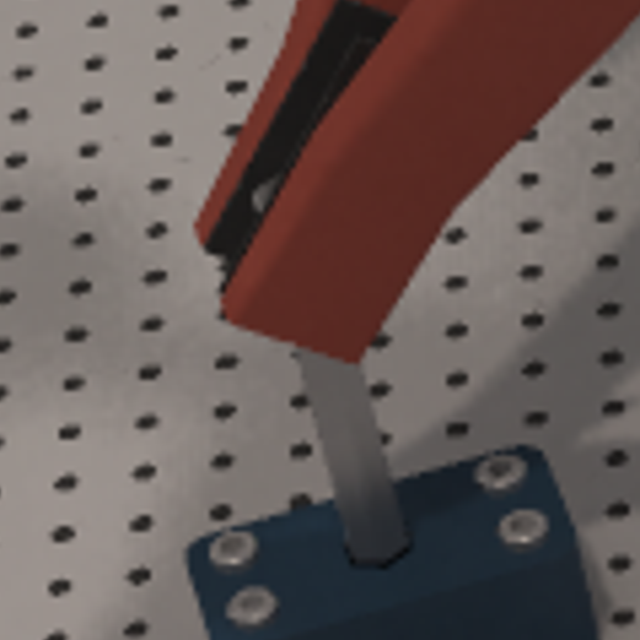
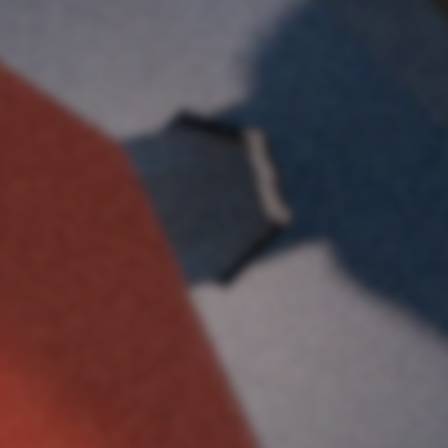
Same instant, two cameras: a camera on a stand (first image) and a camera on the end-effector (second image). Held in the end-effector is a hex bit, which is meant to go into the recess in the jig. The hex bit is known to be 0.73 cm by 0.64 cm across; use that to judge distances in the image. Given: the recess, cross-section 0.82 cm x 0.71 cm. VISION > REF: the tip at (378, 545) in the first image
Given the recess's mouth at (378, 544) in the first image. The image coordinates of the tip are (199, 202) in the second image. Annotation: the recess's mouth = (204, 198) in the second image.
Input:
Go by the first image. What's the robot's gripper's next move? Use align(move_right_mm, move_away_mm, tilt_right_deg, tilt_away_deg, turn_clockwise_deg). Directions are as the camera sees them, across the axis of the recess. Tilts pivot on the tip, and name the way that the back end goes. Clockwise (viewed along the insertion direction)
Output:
align(0.0, 0.2, 0, 0, 0)

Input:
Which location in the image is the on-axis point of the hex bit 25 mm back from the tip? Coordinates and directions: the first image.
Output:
(330, 367)

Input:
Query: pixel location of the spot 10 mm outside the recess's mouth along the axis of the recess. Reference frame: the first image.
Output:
(359, 475)

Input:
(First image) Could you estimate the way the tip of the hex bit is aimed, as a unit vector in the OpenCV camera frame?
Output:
[0.09, 0.66, 0.74]

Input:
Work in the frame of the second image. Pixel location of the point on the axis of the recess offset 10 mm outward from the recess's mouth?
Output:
(127, 220)

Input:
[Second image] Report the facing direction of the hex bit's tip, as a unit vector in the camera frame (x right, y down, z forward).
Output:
[0.52, -0.15, 0.84]

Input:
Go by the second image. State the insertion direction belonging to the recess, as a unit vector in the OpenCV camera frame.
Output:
[0.52, -0.15, 0.84]

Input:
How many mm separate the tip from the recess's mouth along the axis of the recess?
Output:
0 mm

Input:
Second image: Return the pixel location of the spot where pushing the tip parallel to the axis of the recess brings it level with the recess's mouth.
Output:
(200, 202)

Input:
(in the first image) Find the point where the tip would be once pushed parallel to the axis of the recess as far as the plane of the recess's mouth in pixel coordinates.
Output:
(378, 546)
